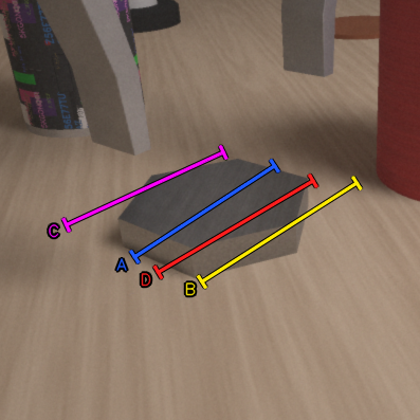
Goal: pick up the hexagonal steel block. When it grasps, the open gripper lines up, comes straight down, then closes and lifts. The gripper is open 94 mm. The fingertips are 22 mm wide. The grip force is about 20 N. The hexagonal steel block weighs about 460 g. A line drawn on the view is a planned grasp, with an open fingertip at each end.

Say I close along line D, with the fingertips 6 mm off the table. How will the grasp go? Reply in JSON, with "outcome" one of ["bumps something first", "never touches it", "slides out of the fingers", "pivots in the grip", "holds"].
{"outcome": "holds"}
